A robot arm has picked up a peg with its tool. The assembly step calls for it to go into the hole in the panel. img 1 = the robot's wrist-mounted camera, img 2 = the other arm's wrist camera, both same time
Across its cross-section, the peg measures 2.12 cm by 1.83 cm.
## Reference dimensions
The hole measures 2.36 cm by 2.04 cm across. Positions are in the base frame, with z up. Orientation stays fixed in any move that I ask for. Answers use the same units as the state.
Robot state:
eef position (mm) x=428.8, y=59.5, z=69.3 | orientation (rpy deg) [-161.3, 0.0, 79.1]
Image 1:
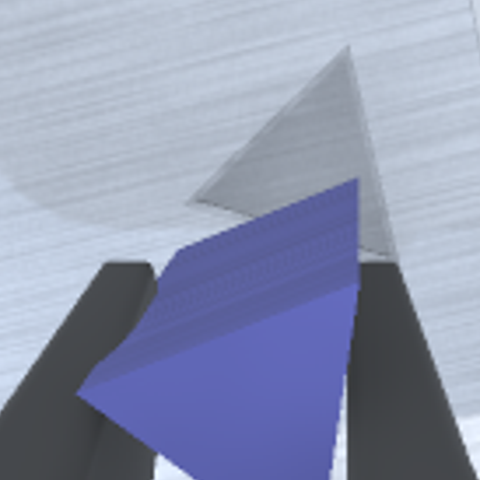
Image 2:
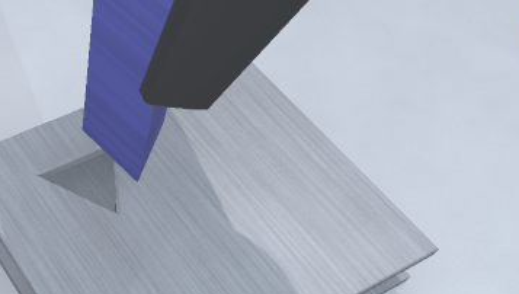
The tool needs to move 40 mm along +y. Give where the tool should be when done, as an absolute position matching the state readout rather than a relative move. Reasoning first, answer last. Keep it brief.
Now at x=428.8, y=59.5, z=69.3
Move by x=0.0, y=40.0, z=0.0
x: 428.8 + 0.0 = 428.8
y: 59.5 + 40.0 = 99.5
z: 69.3 + 0.0 = 69.3
Answer: x=428.8, y=99.5, z=69.3
